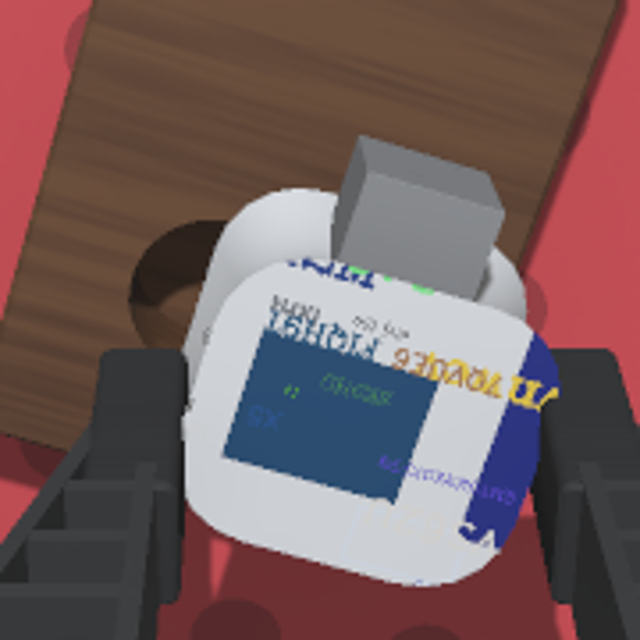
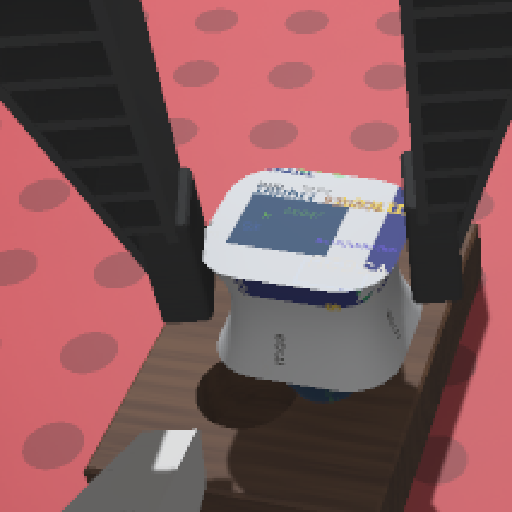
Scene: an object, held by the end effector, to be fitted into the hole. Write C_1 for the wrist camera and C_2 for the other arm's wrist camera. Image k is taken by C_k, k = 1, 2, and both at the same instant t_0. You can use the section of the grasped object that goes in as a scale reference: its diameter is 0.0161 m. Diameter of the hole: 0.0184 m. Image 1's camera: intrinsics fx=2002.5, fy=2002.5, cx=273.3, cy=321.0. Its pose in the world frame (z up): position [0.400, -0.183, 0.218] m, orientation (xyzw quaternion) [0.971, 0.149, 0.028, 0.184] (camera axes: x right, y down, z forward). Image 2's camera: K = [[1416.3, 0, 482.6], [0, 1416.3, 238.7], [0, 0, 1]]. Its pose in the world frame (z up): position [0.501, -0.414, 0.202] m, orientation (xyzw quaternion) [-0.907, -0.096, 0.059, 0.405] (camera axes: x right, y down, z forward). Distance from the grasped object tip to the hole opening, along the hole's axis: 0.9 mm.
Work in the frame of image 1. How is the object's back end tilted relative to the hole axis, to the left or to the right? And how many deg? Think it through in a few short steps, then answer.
Leading end at [346, 299]
30 mm back along its center line: [363, 405]
If it were straight, that would be at [357, 413]
The difference has a component of 6.4 px to the right
At about 10.66 px/mm, that's 6.4 / 10.66 = 0.6 mm
Its back end leans asin(0.6 / 30) = 1° that way, so its leading end points to the left
=> 1 degree right
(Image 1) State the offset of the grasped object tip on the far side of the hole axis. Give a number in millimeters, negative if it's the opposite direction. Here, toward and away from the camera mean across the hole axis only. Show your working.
Image 1: leading end at [346, 299], hole at [213, 300]
Image 2: leading end at [327, 378], hole at [247, 389]
Let g be the gap along the axis, d the offset away from image 1's camera, and s the offset to the right in image 1
s ≈ 14.4 mm
In image 1 it looks -1.2 mm out along the axis: 0.36 g + 0.93 d - 0.09 s = -1.2
In image 2 it looks -1.1 mm out along the axis: 0.69 g - 0.71 d - 0.13 s = -1.1
Solving: g = 0.9 mm, d = -0.2 mm
=> -0.2
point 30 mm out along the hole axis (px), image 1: [204, 412]
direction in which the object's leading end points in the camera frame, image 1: [-0.02, -0.34, 0.94]
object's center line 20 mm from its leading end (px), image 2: [317, 295]
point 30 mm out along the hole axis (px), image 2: [221, 266]
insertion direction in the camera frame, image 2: [0.03, 0.75, 0.67]
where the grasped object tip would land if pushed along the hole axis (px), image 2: [327, 381]
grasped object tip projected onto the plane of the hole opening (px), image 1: [346, 296]
